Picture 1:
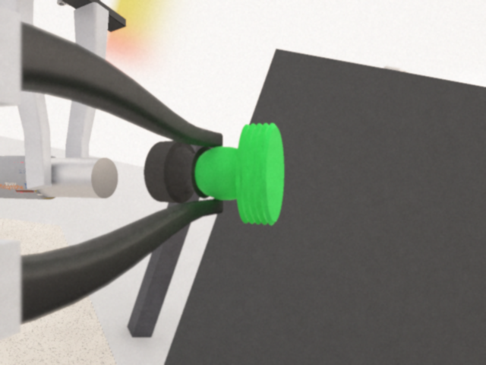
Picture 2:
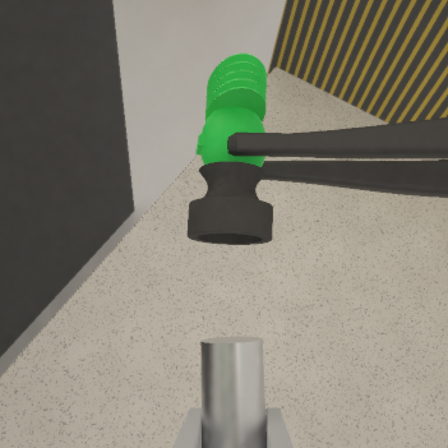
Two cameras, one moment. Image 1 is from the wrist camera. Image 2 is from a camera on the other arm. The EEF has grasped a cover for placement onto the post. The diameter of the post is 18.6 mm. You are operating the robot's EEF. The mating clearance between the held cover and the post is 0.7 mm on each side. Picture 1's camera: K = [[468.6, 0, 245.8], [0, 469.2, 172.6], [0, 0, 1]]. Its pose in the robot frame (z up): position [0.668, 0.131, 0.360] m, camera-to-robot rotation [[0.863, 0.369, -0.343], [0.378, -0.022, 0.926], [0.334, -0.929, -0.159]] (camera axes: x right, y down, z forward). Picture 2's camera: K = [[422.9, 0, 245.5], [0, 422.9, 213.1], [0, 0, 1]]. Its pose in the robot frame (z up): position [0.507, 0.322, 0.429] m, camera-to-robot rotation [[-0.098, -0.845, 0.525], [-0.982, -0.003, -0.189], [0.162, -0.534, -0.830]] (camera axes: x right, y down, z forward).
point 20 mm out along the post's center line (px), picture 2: (230, 272)
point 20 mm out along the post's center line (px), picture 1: (142, 178)
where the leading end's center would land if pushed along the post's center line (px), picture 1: (105, 171)
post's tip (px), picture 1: (105, 177)
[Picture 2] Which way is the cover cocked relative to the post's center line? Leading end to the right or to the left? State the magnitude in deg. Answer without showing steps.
4° left
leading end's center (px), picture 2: (229, 238)
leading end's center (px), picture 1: (162, 171)
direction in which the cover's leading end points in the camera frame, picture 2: [-0.03, 0.98, -0.21]
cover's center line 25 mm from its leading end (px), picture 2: (232, 161)
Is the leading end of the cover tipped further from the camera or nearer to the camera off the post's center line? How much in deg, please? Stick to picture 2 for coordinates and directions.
2° nearer
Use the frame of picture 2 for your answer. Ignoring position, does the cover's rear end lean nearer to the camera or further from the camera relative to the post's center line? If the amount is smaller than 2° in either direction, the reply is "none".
none
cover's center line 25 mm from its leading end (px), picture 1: (213, 172)
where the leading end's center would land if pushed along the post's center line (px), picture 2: (232, 340)
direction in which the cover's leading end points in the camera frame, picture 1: [-0.90, -0.02, 0.44]
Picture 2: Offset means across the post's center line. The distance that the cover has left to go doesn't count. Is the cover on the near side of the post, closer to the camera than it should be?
Yes
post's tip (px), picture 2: (231, 339)
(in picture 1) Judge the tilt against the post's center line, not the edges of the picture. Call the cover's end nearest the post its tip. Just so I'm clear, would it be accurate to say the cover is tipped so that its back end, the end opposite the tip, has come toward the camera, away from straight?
Yes
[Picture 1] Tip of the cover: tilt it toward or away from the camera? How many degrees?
Toward, 4°
